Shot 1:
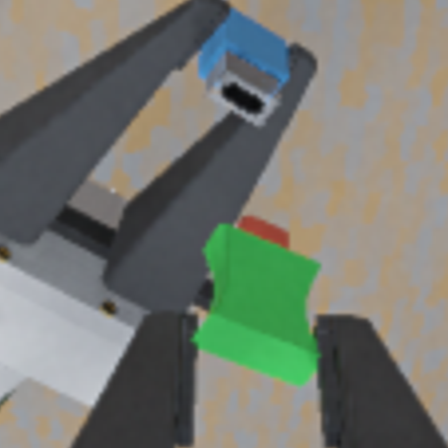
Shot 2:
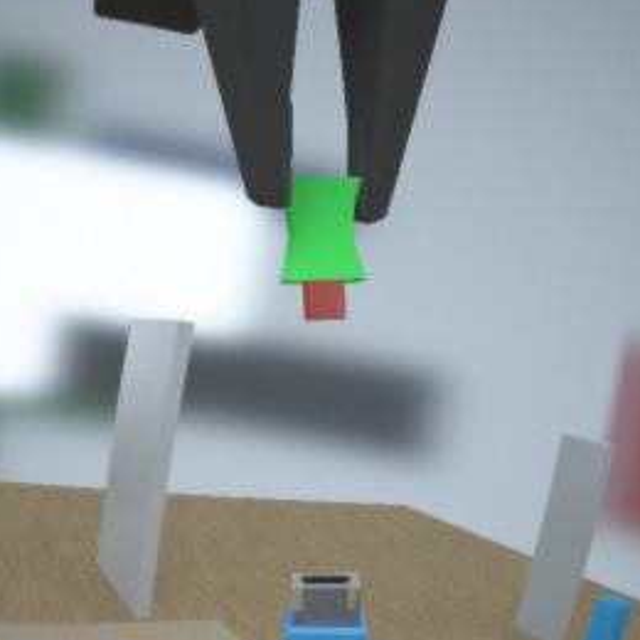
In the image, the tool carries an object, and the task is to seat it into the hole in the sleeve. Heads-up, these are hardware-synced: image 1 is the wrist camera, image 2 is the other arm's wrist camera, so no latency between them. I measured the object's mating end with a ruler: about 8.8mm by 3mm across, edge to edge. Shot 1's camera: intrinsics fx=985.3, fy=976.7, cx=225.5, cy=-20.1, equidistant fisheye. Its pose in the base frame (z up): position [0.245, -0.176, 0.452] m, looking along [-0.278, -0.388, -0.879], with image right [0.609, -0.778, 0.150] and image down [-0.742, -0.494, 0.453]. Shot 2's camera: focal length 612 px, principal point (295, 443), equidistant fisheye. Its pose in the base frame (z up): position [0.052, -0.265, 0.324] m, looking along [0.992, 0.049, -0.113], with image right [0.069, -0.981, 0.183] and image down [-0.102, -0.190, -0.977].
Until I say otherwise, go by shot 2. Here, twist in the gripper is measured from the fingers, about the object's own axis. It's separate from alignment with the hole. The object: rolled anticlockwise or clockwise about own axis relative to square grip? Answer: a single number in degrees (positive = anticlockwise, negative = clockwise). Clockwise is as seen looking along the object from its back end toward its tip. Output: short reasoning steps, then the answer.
Across its tip, its midline runs from (305, 320) to (344, 319)
Square in the fingers, that would run from (308, 320) to (341, 319)
So it's rolled about 24° clockwise
Final answer: -24

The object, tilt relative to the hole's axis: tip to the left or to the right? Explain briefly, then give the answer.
Tip at (325, 320)
20 mm back along its center line: (319, 223)
If it were straight, that would be at (324, 223)
The difference has a component of 5.0 px to the left
At about 4.9 px/mm, that's 5.0 / 4.9 = 1.0 mm
Its back end leans asin(1.0 / 20) = 3° that way, so its tip points to the right
Final answer: Right

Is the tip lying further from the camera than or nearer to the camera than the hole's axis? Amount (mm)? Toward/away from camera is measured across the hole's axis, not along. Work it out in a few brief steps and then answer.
Shot 2: tip at (325, 320), hole at (325, 579)
Shot 1: tip at (264, 228), hole at (242, 99)
Let g be the gap along the axis, d the offset away from shot 2's camera, and s the offset to the right in shot 2
s ≈ -0.6 mm
In shot 2 it looks 51.3 mm out along the axis: 0.93 g + 0.36 d = 51.3
In shot 1 it looks 20.9 mm out along the axis: 0.5 g - 0.7 d + 0.51 s = 20.9
Solving: g = 52.4 mm, d = 7.1 mm
Final answer: Further, 7.1 mm

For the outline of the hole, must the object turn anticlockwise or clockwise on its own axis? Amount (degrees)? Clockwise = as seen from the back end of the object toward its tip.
Clockwise, 8°
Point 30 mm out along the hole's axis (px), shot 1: (242, 180)
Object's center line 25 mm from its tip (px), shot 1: (258, 331)
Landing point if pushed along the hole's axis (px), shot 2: (323, 567)
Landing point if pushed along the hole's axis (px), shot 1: (261, 74)

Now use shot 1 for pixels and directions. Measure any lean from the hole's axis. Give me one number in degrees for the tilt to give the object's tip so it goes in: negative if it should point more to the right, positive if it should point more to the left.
+3°

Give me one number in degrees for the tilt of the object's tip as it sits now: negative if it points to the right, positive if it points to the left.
-3°

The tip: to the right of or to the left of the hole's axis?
Right

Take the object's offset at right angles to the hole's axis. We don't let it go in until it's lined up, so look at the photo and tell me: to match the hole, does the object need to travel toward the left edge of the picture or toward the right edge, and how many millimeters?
Toward the left edge, 3.8 mm
